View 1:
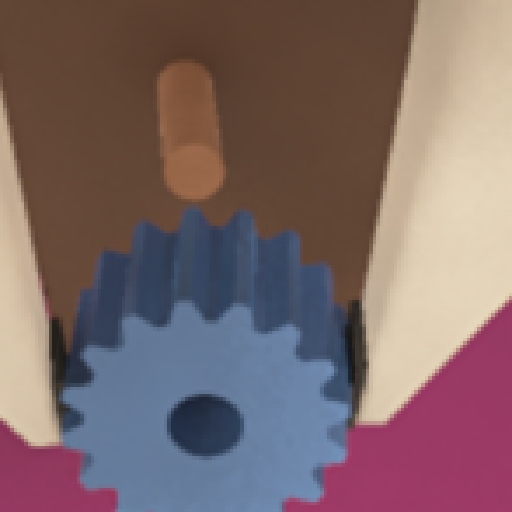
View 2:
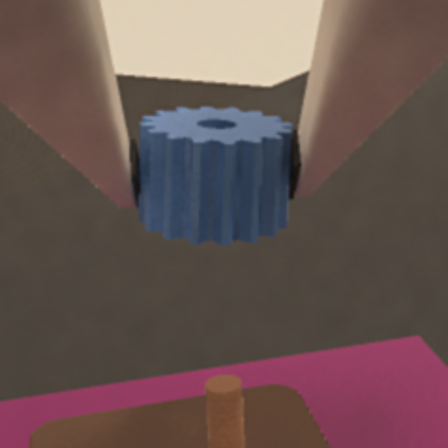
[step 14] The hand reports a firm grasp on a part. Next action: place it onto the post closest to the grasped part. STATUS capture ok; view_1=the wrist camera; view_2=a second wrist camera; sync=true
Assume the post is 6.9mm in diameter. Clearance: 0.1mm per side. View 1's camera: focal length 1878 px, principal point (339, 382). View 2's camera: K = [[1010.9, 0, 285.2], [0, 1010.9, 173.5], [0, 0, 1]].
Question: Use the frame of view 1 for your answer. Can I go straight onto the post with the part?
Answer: No. Tilt the part's tail end 5° to the right, pivoting on its leading end. Move the part 0.8 mm nearer to the camera. Then guide it straight on.
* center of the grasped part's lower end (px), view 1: (211, 325)
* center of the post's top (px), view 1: (194, 172)
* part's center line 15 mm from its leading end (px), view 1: (206, 409)
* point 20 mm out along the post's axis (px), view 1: (203, 257)
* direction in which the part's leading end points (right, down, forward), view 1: [-0.02, -0.54, 0.84]
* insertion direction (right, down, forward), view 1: [-0.11, -0.54, 0.83]
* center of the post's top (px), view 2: (223, 383)
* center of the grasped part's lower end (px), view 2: (213, 219)
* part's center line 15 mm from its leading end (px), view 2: (216, 139)
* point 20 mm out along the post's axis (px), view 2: (217, 286)
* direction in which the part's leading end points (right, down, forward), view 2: [-0.06, 0.96, 0.28]
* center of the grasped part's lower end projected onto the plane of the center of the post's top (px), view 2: (222, 381)
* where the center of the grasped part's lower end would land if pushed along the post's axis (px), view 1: (195, 178)
